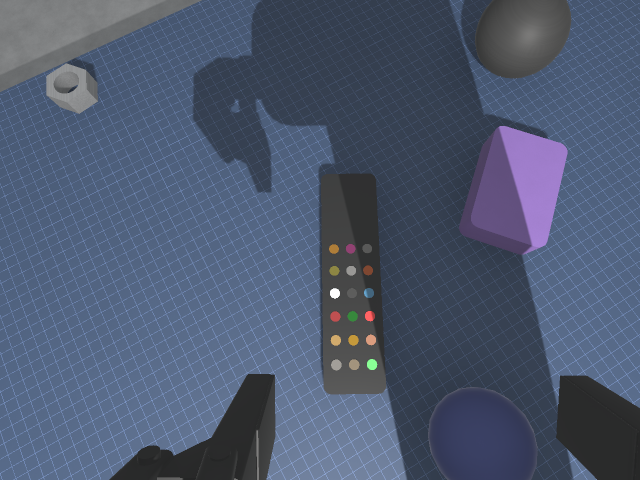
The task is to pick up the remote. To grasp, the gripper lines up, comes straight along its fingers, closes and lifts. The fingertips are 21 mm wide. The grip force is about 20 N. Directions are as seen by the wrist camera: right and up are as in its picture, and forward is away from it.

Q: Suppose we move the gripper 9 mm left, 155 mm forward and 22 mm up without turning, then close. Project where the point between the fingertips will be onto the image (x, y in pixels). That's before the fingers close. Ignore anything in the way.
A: (350, 284)

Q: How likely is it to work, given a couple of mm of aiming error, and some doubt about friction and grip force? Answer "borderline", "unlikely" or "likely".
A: likely
